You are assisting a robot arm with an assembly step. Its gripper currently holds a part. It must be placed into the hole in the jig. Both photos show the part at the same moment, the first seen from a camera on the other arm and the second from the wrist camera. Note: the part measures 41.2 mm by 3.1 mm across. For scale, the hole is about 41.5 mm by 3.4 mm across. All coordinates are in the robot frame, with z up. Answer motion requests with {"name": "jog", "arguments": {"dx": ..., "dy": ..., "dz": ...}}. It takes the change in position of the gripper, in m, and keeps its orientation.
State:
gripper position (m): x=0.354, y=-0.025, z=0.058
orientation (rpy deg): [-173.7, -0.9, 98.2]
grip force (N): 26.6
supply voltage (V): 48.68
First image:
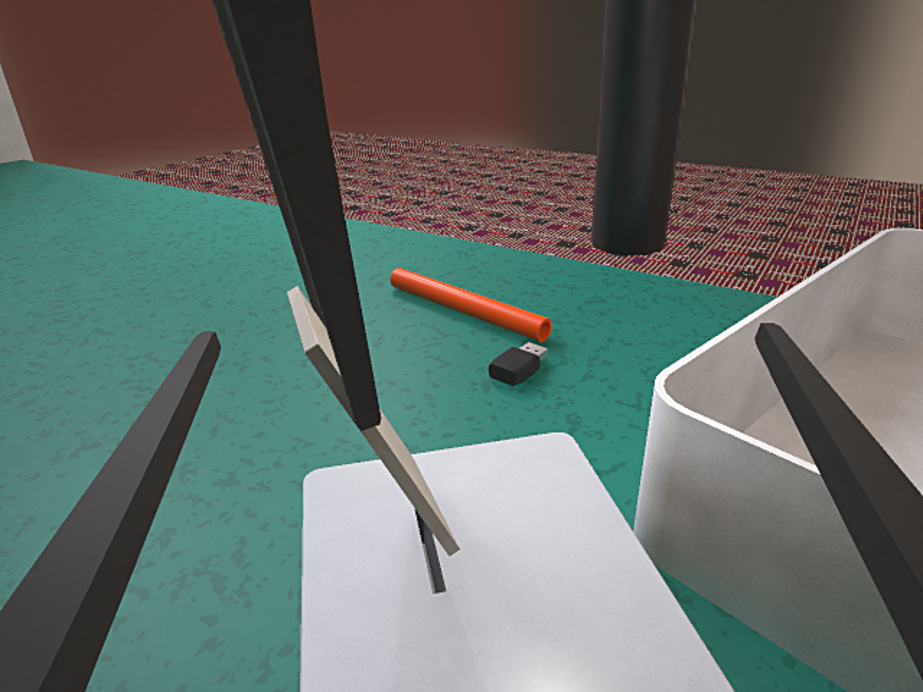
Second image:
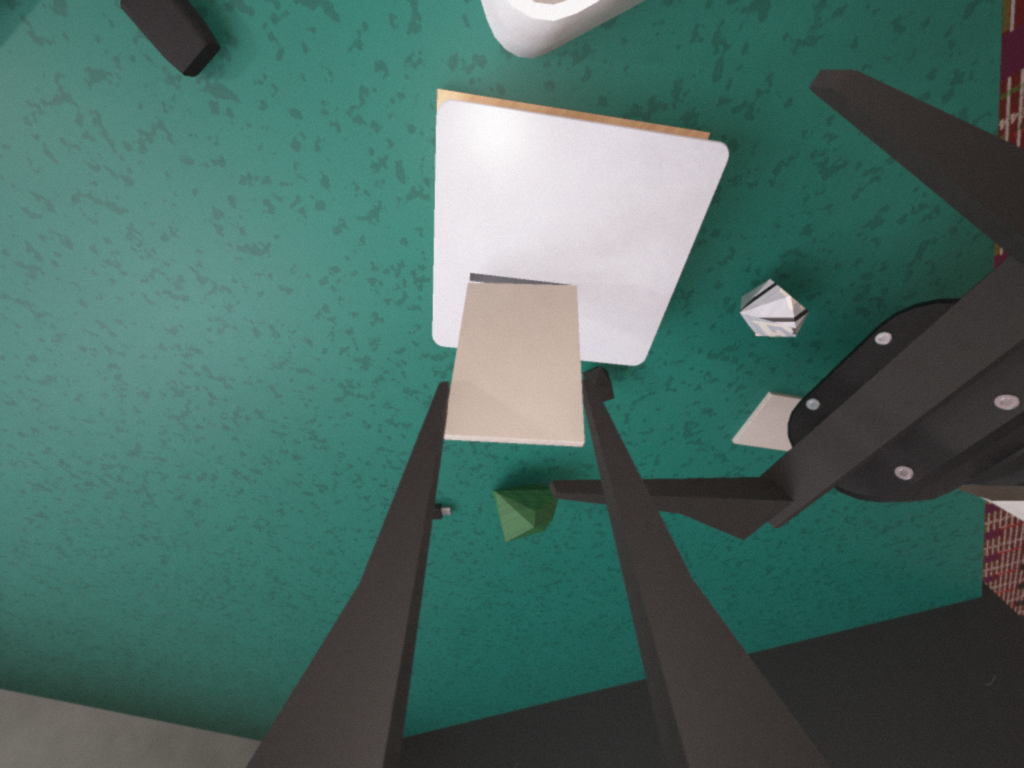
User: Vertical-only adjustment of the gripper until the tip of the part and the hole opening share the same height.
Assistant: {"name": "jog", "arguments": {"dx": 0.000, "dy": 0.000, "dz": -0.009}}
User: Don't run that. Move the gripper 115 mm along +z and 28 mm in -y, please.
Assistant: {"name": "jog", "arguments": {"dx": 0.000, "dy": -0.028, "dz": 0.115}}
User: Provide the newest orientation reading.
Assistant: [-173.7, -0.9, 98.2]
